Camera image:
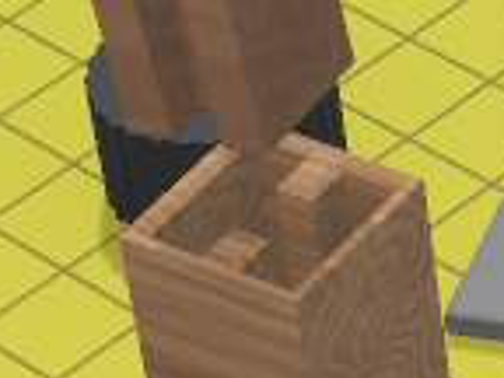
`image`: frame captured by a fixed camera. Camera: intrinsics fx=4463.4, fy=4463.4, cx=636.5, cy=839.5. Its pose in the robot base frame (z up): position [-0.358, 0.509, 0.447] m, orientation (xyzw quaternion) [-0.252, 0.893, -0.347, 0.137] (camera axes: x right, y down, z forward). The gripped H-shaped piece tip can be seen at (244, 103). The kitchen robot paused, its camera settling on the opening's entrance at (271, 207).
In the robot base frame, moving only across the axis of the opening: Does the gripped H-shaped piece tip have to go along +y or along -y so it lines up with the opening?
+y
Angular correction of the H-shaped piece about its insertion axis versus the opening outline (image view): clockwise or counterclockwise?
clockwise
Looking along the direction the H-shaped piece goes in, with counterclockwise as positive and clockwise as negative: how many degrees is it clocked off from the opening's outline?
4.6°
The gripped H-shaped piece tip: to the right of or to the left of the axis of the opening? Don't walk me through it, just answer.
Left
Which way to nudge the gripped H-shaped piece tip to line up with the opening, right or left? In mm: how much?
Right, 1 mm
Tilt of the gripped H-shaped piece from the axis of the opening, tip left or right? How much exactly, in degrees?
Right, 5.1°
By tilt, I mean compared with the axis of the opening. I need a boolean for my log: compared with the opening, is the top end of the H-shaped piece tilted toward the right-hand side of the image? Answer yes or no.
no
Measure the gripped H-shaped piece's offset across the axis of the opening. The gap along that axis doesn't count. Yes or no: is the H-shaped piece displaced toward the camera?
No
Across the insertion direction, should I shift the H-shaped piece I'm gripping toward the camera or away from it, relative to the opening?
I should shift it toward the camera.
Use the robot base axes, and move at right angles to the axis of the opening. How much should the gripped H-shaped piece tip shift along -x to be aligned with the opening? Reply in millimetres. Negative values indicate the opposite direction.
+4
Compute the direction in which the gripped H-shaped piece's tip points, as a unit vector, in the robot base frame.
[-0.12, 0.00, -0.99]
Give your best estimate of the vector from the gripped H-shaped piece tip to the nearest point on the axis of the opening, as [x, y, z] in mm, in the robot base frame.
[-4.3, 3.0, 0.0]
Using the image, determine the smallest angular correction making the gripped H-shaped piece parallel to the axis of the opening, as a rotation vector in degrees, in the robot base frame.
[0, -7, 0]
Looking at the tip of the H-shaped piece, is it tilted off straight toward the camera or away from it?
Toward
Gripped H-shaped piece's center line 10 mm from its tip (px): (225, 33)
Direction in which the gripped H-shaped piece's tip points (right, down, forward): [0.17, 0.72, 0.67]
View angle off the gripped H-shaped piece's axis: 58.3°
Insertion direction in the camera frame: [0.07, 0.69, 0.72]
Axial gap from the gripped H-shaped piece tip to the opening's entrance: 12 mm
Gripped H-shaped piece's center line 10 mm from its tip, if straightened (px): (233, 35)
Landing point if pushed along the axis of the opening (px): (258, 184)
